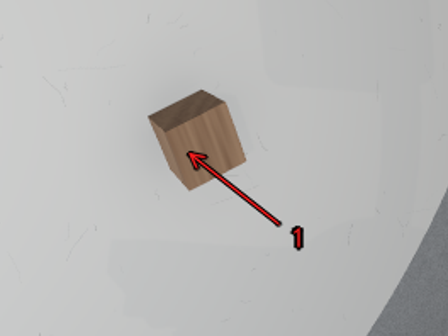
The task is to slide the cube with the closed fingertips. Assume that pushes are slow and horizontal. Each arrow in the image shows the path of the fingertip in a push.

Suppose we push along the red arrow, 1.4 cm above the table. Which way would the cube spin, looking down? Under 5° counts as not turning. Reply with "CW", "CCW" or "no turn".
CW
